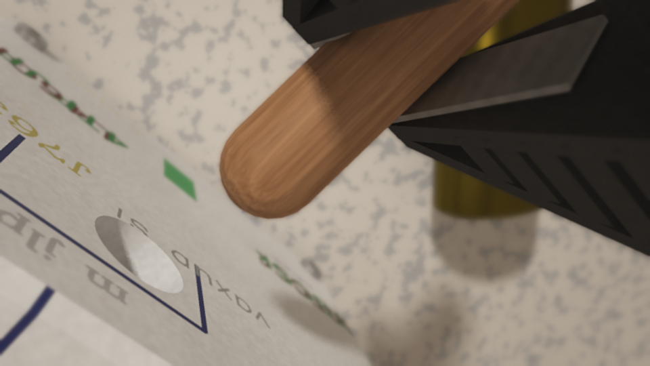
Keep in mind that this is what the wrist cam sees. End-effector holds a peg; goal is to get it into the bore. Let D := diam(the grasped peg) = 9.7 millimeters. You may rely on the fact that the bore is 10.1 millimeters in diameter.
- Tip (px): (235, 202)
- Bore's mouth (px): (140, 253)
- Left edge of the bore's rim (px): (98, 216)
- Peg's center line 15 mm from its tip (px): (350, 91)
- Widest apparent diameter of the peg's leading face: 21 px
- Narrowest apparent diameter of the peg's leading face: 3 px
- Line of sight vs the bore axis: 71°
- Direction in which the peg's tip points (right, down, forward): [-0.72, 0.69, 0.00]
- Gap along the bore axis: 0.92 cm
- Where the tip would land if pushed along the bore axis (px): (168, 273)
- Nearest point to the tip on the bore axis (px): (209, 181)
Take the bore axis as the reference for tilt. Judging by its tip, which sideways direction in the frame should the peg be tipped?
Right
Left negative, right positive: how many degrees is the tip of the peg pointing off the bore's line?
-3°
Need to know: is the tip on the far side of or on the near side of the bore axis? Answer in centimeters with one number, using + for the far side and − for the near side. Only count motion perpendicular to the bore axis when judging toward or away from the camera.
+0.09
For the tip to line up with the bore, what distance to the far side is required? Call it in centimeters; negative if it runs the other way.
-0.09
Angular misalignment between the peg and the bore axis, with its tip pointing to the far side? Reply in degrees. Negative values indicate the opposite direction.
-1
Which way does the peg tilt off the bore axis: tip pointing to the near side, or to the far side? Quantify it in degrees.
1° to the near side
